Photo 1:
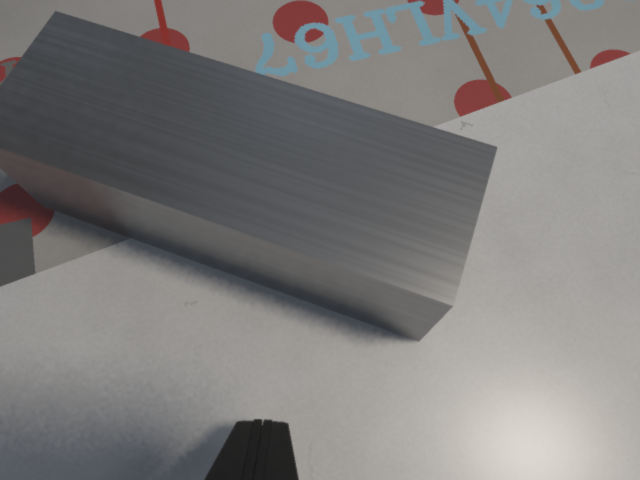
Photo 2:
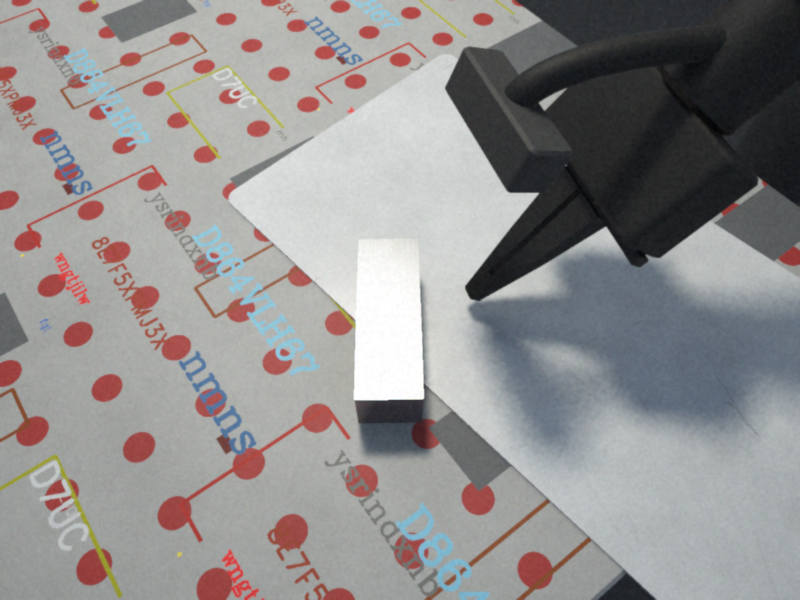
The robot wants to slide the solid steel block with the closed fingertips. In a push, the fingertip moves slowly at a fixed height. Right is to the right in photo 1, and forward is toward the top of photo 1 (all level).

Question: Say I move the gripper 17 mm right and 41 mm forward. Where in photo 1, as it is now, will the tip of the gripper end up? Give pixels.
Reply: (347, 238)

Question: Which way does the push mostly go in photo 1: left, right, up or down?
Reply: up

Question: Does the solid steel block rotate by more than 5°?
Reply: Yes
